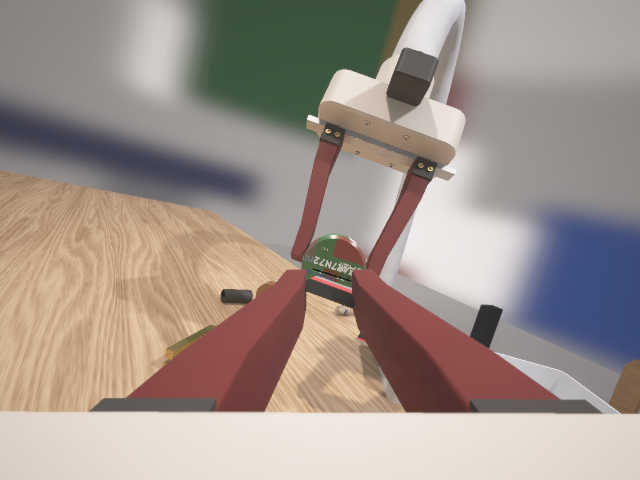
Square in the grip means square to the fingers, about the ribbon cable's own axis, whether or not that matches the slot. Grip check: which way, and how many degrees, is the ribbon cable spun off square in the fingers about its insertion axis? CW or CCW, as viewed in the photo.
CW 16°
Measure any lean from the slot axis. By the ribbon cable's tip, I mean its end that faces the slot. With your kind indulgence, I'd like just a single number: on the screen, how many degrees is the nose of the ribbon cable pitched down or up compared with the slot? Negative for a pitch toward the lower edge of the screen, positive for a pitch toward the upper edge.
-5°
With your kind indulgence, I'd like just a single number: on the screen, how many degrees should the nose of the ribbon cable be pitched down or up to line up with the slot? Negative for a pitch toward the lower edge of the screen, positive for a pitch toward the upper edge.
+5°
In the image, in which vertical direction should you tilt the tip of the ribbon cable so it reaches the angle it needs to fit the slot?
Up
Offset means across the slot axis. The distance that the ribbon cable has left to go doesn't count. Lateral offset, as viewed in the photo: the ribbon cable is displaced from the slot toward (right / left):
Right
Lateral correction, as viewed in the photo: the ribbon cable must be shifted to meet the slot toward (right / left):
Left
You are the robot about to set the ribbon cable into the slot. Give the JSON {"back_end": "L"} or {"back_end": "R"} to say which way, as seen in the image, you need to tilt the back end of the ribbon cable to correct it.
{"back_end": "R"}
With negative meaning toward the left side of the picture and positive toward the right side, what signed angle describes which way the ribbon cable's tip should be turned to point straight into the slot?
-15°
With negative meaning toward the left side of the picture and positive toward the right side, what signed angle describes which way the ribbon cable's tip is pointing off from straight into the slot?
+15°
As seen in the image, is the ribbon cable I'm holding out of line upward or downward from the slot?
upward
